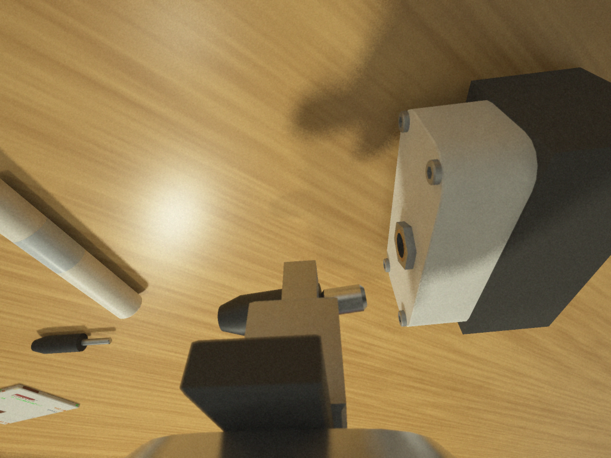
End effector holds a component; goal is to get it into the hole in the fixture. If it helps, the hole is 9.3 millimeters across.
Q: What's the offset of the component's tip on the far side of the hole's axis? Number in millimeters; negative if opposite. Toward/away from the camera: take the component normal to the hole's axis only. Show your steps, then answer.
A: Tip at [365, 296], hole at [400, 245]
Gap along the axis ≈ 16.5 mm
Pushed straight in, it lands at [417, 291]
Its miss has a component of 10.2 px to the near side
Scale that way ≈ 0.78 px/mm
Offset = 10.2 / 0.78 = 13.1 mm
Answer: -13.1

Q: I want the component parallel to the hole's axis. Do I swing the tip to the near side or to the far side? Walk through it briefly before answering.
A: Tip at [365, 296]
30 mm back along its center line: [274, 310]
If it were straight, that would be at [272, 306]
The difference has a component of 1.2 px to the far side
At about 0.56 px/mm, that's 1.2 / 0.56 = 2.1 mm
Its back end leans asin(2.1 / 30) = 4° that way, so its tip points to the near side
Answer: far side

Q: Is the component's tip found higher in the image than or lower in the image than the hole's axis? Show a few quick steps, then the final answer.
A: Tip at [365, 296], hole at [400, 245]
Gap along the axis ≈ 16.5 mm
Pushed straight in, it lands at [417, 291]
Its miss has a component of 47.7 px toward the bottom of the picture
Scale that way ≈ 2.97 px/mm
Offset = 47.7 / 2.97 = 16.1 mm
Answer: lower

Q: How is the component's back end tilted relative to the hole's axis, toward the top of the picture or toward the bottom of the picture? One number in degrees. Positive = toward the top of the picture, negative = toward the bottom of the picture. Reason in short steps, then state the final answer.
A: Tip at [365, 296]
30 mm back along its center line: [274, 310]
If it were straight, that would be at [272, 306]
The difference has a component of 5.1 px toward the bottom of the picture
At about 3.15 px/mm, that's 5.1 / 3.15 = 1.6 mm
Its back end leans asin(1.6 / 30) = 3° that way, so its tip points toward the top of the picture
Answer: -3

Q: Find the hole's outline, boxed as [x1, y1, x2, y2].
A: [396, 232, 404, 258]

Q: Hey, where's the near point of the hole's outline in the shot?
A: [403, 244]

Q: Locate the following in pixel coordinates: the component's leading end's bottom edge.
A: [367, 306]

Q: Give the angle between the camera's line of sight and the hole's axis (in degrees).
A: 76

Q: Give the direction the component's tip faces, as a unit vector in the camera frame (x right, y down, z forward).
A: [0.98, -0.17, -0.10]

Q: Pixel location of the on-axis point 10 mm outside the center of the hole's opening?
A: [372, 248]
